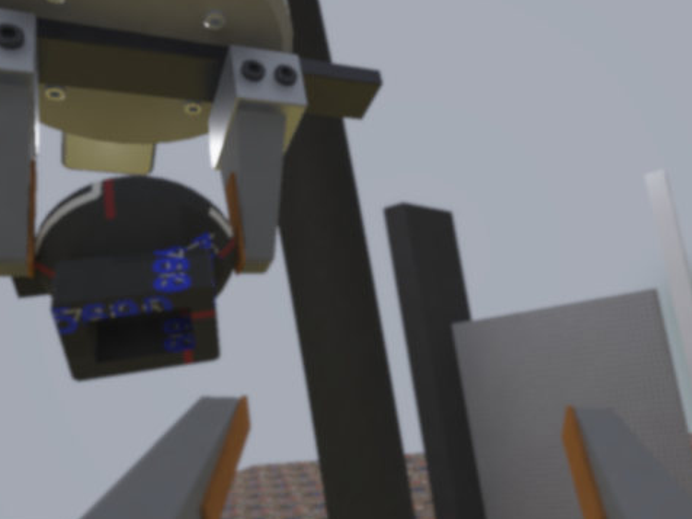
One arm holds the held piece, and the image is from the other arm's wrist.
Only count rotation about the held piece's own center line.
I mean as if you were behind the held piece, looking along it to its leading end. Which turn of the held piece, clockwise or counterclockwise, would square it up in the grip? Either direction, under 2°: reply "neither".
counterclockwise
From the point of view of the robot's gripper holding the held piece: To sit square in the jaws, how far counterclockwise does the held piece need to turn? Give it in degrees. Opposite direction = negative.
11.0
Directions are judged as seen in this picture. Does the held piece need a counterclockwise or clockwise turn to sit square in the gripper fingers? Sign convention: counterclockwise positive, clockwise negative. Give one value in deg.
-11.0
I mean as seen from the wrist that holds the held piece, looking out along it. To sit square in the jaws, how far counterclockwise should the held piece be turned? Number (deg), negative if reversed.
11.0
